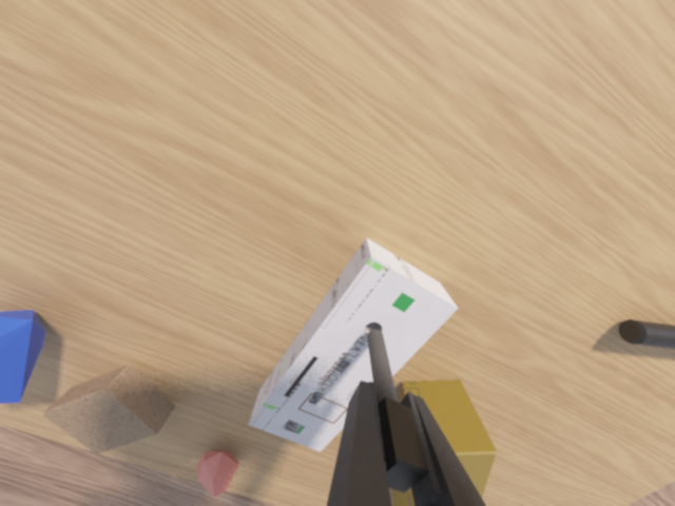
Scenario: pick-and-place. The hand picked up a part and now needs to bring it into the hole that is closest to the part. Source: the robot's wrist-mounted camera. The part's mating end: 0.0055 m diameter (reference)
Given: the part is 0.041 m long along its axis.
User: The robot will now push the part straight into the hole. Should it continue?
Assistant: Yes. It's lined up and straight, so slide it straight in.
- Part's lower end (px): (374, 335)
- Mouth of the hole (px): (373, 329)
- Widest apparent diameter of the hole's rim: 18 px
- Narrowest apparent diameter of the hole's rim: 14 px
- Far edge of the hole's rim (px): (374, 336)
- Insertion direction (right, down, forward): [-0.01, -0.39, 0.92]
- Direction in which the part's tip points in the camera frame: [-0.01, -0.39, 0.92]
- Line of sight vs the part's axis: 41°
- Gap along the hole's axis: 3.2 mm
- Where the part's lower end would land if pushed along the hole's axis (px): (373, 329)
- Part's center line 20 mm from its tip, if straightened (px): (383, 385)
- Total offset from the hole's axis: 0.1 mm
